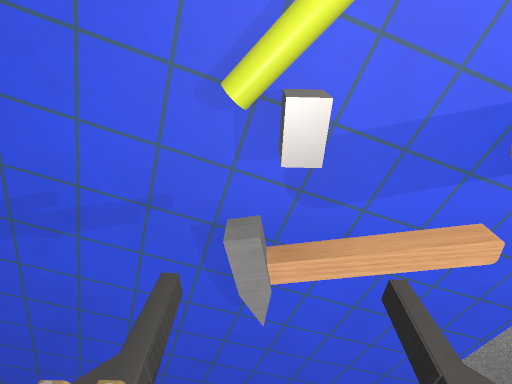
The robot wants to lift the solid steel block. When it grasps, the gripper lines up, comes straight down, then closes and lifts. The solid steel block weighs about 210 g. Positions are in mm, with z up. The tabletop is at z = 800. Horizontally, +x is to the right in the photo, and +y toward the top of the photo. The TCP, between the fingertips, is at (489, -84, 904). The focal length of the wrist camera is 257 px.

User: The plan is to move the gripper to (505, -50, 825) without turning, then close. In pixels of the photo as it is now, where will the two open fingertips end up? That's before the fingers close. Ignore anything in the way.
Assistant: (236, 132) and (371, 135)

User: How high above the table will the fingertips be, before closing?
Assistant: 25 mm

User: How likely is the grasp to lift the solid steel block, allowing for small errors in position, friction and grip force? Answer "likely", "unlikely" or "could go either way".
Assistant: could go either way

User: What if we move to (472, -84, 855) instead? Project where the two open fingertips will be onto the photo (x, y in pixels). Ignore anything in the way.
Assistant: (174, 210) and (316, 213)

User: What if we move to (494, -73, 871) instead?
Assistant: (206, 211) and (373, 216)
